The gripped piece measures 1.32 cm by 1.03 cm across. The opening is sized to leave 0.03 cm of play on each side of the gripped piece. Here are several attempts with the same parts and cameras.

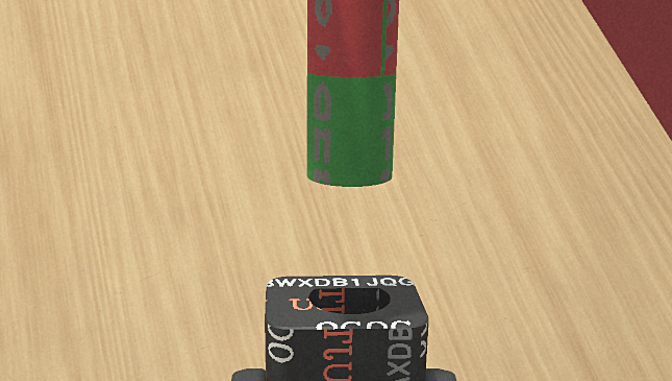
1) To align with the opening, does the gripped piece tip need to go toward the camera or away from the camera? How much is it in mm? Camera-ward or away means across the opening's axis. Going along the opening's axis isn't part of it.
Away, 4.0 mm
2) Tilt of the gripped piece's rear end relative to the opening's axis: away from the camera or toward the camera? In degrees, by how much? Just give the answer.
0°
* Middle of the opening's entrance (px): (349, 297)
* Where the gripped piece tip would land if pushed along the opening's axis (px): (346, 306)

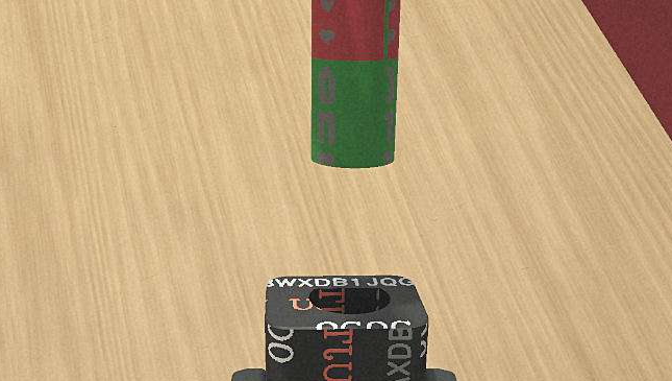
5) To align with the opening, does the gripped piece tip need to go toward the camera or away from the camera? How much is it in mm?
0.0 mm
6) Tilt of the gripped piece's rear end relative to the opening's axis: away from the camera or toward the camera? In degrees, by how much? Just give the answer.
0°
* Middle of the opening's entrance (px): (349, 297)
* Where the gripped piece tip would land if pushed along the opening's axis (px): (349, 297)
